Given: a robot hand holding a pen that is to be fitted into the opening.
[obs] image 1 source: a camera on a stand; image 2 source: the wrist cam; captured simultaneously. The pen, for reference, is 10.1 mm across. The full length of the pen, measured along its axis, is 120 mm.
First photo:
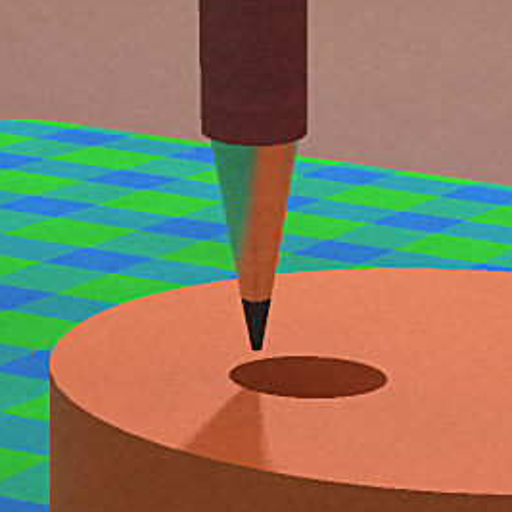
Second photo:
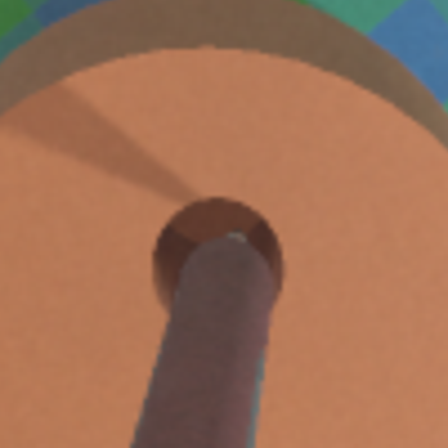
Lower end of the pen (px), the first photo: [256, 349]
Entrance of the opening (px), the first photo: [308, 376]
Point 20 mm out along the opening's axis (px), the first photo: [314, 178]
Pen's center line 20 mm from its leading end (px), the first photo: [254, 154]
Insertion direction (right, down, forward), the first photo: [-0.07, 0.96, 0.28]
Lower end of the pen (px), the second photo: [238, 234]
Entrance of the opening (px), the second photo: [217, 268]
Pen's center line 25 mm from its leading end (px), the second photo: [225, 296]
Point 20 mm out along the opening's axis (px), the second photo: [221, 334]
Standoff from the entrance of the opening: 2.6 mm
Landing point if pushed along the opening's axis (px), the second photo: [237, 226]
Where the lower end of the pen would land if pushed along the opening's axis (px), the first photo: [256, 374]
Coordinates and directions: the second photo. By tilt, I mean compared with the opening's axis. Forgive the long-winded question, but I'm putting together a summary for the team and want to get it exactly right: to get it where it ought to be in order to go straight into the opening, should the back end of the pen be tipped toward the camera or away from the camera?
Away
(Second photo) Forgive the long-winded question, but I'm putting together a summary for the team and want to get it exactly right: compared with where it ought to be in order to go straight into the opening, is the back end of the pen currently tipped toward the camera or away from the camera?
Toward
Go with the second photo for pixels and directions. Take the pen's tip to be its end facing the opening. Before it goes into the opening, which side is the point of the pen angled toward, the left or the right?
It's angled toward the right.
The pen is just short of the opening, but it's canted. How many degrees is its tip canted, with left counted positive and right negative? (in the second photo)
-4.6°
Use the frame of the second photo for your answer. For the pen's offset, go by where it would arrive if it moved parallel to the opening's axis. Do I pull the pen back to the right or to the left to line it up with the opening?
left
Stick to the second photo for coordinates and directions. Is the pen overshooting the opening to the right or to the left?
right
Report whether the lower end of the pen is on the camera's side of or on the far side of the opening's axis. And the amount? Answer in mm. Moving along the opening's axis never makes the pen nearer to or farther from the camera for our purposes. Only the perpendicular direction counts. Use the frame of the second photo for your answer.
4.4 mm to the camera's side
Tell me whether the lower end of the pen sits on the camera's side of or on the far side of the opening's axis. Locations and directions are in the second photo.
Camera's side
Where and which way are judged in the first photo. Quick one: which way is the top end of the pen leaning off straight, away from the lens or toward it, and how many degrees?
Toward the lens, 6.0°
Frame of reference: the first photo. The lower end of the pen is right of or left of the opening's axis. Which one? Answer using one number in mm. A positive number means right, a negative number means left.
-5.2
